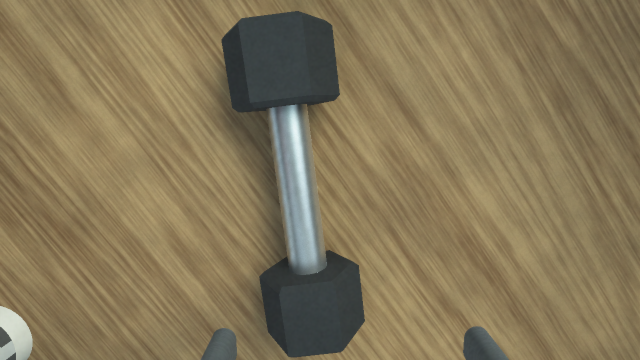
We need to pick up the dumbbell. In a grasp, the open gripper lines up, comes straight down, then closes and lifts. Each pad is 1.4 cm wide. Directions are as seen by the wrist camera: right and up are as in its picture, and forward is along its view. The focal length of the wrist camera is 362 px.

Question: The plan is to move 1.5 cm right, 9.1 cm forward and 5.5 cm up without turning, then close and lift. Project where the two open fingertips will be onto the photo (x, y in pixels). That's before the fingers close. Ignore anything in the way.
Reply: (296, 186) and (428, 185)

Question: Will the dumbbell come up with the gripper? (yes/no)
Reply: no

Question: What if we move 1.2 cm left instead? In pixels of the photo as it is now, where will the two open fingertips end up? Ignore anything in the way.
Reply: (204, 342) and (428, 341)

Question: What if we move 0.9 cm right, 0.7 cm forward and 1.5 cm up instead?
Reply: (265, 293) and (476, 292)

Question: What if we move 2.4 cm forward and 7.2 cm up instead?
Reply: (250, 150) and (439, 148)

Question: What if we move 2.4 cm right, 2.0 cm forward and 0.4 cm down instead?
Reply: (305, 329) and (499, 328)

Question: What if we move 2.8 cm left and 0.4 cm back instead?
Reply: (155, 349) and (386, 347)
